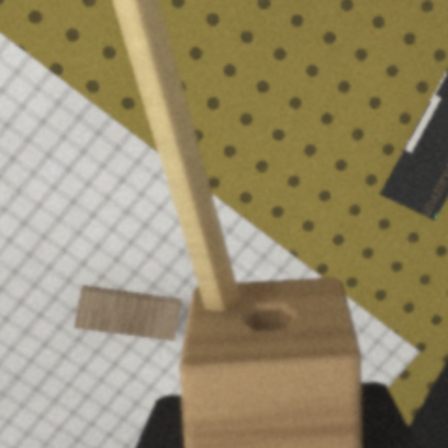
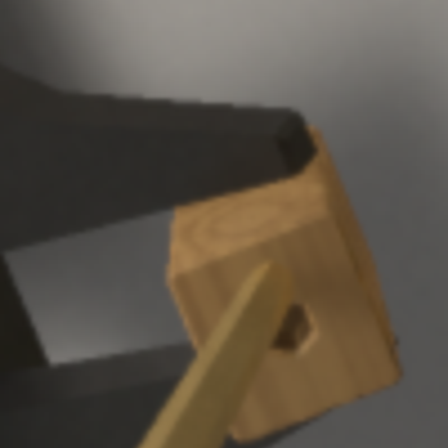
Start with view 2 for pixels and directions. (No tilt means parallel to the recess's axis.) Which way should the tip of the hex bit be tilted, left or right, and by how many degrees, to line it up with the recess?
Left, 8.2 degrees
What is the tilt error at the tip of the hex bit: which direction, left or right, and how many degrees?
Right, 8.2°
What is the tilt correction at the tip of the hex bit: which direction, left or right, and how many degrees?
Left, 8.2°
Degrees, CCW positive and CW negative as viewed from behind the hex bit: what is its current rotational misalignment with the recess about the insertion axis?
-21.9°
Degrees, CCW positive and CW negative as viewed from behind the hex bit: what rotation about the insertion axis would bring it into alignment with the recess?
21.9°
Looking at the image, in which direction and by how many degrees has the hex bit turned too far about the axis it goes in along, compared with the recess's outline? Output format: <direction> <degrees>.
clockwise 21.9
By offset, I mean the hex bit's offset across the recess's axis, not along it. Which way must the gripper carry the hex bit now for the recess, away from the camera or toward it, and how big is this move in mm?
Away from the camera, 4.1 mm.
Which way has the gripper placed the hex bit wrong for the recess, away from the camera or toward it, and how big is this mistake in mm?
Toward the camera, 4.1 mm.
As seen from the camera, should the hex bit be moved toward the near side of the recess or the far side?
far
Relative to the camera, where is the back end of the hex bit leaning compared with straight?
Toward the camera
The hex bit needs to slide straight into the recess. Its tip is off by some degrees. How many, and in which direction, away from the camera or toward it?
8.5 degrees, away from the camera.
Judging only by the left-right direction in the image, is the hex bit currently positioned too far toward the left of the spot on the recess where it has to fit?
Yes
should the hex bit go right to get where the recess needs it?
yes
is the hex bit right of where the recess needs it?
no
